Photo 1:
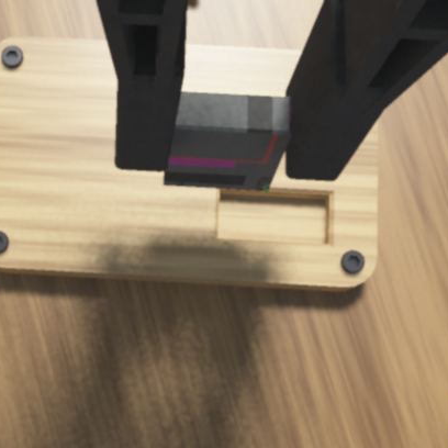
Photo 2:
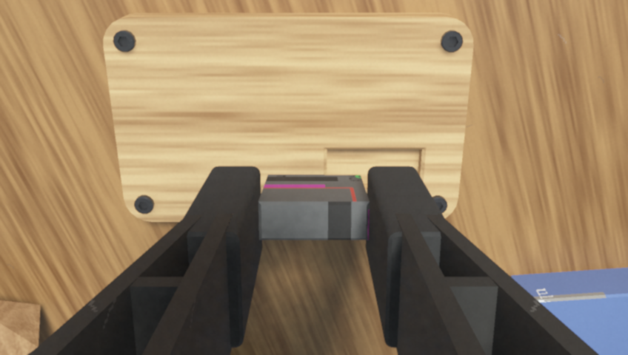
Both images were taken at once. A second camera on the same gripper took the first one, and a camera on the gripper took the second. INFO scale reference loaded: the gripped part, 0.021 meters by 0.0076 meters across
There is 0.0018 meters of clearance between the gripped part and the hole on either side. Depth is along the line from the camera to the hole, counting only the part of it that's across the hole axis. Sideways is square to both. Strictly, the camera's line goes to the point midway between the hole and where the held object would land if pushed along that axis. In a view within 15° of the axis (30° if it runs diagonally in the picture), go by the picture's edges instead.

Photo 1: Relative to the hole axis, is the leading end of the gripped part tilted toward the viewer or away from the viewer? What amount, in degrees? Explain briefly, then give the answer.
If it were straight, the gripped part would be seen about 17° from end-on
It's seen about 27° from end-on
Its rear end leans 27 - 17 = 10° away from the viewer, so its leading end points toward the viewer
Answer: Toward, 10°
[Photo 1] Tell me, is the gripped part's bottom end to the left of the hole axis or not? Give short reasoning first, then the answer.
Leading end at (215, 172), hole at (274, 215)
Gap along the axis ≈ 20.2 mm
Pushed straight in, it lands at (205, 197)
Its miss has a component of 69.1 px to the left
Scale that way ≈ 4.51 px/mm
Offset = 69.1 / 4.51 = 15.3 mm
Answer: Yes
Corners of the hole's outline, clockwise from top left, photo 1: (220, 188), (330, 194), (329, 243), (218, 237)
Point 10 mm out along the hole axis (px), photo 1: (283, 205)
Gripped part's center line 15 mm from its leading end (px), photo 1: (225, 137)
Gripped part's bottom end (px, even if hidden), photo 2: (314, 190)
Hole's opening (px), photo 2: (373, 170)
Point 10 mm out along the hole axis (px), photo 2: (377, 186)
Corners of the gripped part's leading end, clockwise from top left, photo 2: (270, 176), (357, 176), (357, 204), (271, 204)
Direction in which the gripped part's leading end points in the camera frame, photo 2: [0.00, -0.22, 0.98]
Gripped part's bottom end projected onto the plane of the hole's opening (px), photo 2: (314, 158)
